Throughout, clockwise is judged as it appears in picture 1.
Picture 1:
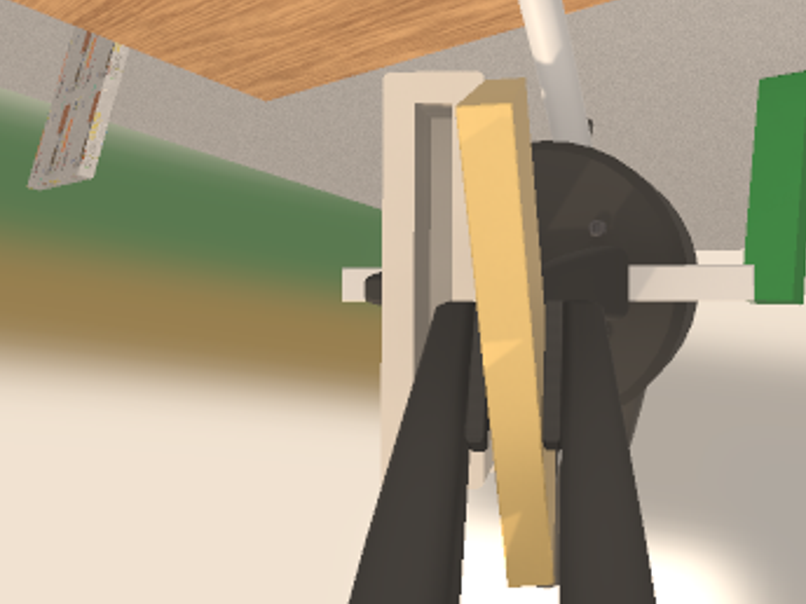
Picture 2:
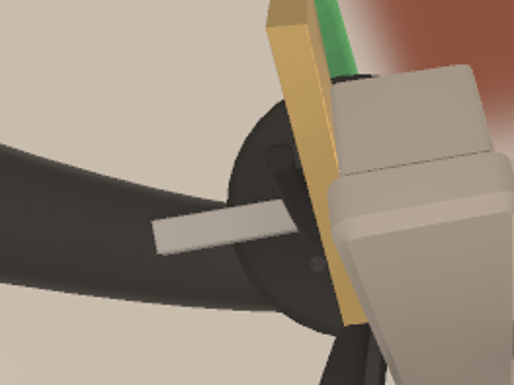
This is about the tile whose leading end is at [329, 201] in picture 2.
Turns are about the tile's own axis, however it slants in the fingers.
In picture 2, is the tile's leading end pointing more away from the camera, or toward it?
toward
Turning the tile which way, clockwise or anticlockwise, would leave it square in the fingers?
clockwise
